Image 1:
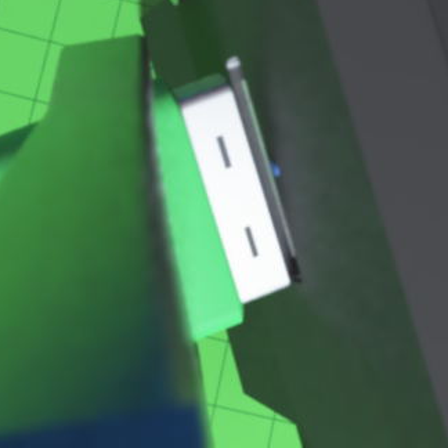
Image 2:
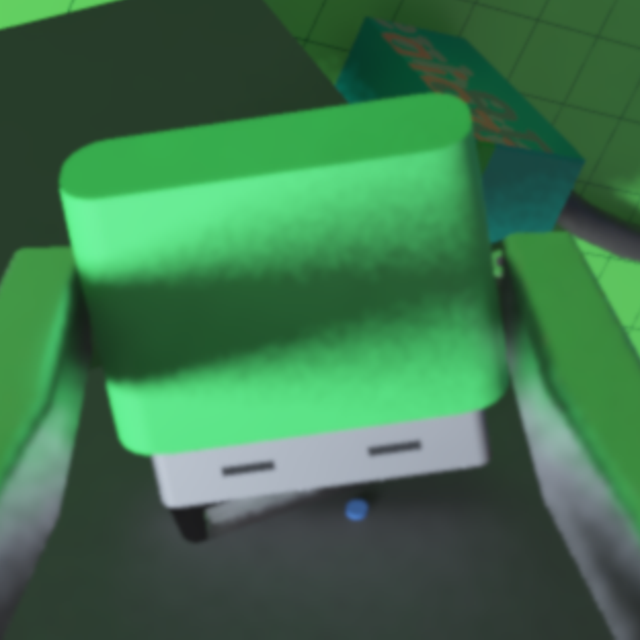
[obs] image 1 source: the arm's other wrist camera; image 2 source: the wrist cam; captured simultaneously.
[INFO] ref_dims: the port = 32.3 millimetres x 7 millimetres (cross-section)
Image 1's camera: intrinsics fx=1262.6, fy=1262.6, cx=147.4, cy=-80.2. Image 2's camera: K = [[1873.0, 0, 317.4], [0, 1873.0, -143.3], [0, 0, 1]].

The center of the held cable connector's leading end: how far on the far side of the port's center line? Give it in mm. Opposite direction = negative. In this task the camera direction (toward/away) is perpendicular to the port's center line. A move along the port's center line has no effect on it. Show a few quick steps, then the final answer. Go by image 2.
Image 2: leading end at (326,464), port at (330,467)
Image 1: leading end at (255,179), port at (263,169)
Let g be the gap along the axis, d the offset away from image 2's camera, and s the offset to the right in image 2
s ≈ -0.4 mm
In image 2 it looks 0.3 mm out along the axis: 0.72 g + 0.69 d = 0.3
In image 1 it looks 1.6 mm out along the axis: 0.97 g + 0.24 d - 0.11 s = 1.6
Solving: g = 2.0 mm, d = -1.7 mm
Final answer: -1.7
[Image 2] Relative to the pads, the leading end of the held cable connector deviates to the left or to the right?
right
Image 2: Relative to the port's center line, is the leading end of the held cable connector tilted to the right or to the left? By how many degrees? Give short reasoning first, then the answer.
Leading end at (326,464)
30 mm back along its center line: (276,205)
If it were straight, that would be at (312,212)
The difference has a component of 36.0 px to the left
At about 11.08 px/mm, that's 36.0 / 11.08 = 3.2 mm
Its rear end leans asin(3.2 / 30) = 6° that way, so its leading end points to the right
Final answer: 6° right
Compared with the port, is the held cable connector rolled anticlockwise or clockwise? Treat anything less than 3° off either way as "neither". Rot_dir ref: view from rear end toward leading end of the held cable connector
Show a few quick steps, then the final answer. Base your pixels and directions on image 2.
Across its leading end, its midline runs from (164,486) to (489,441)
Matched to the port, that would run from (173,529) to (471,403)
So it's rolled about 22° clockwise
Final answer: clockwise
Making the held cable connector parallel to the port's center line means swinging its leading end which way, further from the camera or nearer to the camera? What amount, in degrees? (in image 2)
3° further
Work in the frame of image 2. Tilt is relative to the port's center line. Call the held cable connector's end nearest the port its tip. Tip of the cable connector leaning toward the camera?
Yes
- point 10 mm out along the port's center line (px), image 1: (197,188)
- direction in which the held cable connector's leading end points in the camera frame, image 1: [0.93, -0.32, 0.15]
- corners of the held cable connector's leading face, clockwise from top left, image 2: (166,463), (485,419), (492,465), (162,510)
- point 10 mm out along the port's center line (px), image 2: (326,388)
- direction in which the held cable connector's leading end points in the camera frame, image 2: [0.15, 0.91, 0.39]
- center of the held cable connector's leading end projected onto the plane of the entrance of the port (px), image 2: (327,479)
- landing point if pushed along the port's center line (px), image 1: (267,175)
